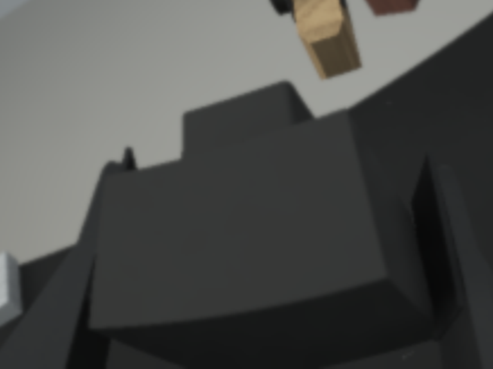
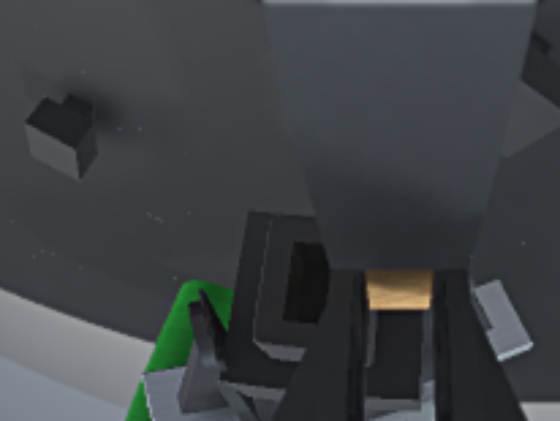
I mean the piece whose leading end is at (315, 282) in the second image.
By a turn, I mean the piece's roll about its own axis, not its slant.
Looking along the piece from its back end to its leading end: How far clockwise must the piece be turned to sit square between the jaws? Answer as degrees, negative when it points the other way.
23.4
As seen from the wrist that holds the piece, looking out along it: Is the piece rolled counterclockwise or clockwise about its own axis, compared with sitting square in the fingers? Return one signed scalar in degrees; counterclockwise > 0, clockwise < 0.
23.4
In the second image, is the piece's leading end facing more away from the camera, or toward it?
Toward
